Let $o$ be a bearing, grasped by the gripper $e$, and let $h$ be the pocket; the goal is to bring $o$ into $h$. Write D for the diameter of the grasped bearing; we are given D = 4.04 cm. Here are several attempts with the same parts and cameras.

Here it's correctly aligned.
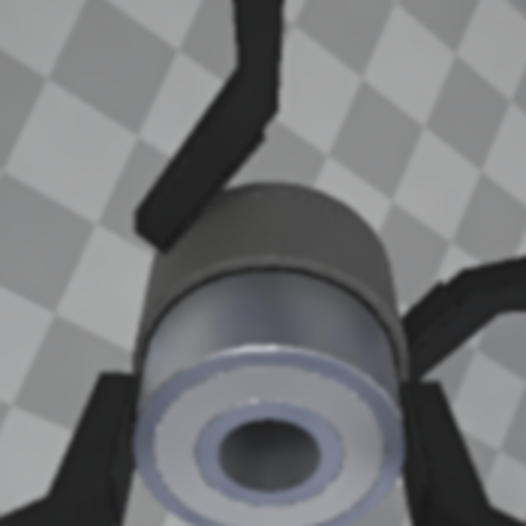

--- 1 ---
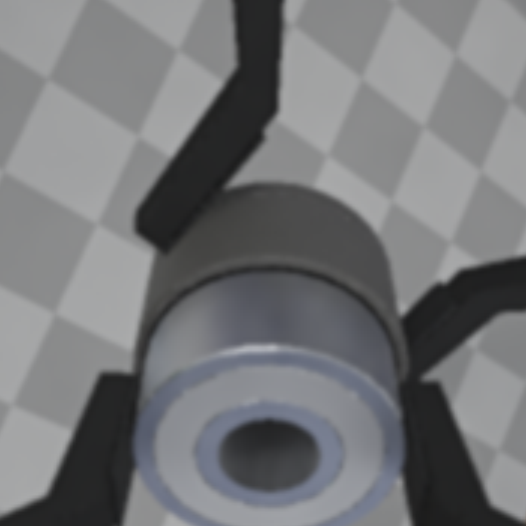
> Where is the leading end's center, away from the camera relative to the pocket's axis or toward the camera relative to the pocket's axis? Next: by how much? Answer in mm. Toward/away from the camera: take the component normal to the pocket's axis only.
0.2 mm toward
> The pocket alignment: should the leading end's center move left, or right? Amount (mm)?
0.0 mm
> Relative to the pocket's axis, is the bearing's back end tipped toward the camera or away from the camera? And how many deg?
0 degrees

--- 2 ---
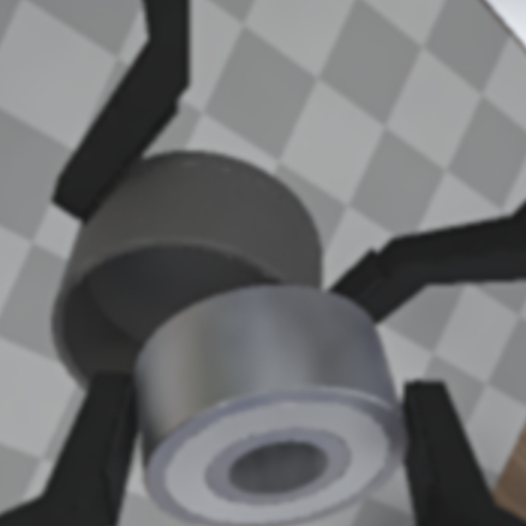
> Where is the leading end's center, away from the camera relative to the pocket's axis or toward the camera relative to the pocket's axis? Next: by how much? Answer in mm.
1.9 mm toward
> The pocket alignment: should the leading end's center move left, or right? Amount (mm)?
12.5 mm left
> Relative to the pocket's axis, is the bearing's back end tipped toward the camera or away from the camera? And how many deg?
6 degrees away
